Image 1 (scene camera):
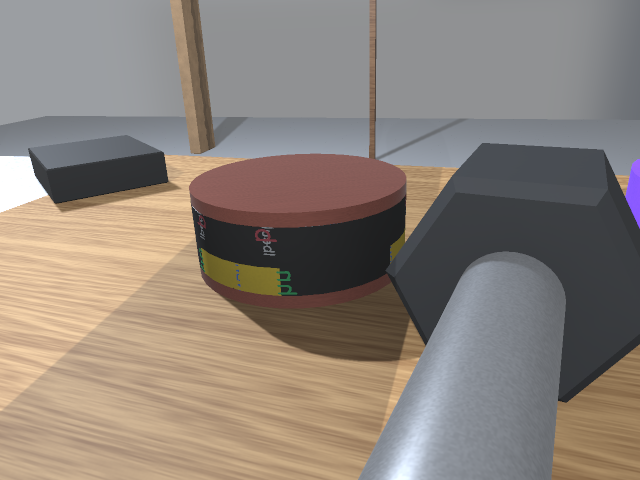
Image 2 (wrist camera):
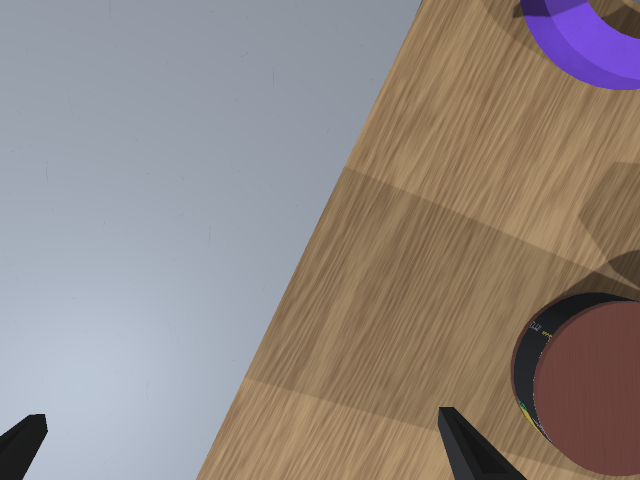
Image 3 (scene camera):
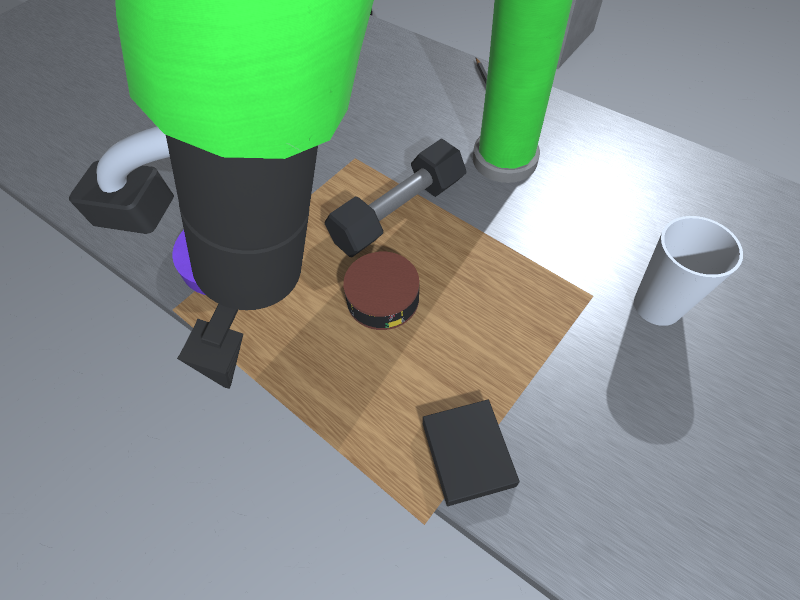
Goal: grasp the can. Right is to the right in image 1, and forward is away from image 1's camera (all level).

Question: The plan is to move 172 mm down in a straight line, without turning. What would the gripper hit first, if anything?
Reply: Nothing
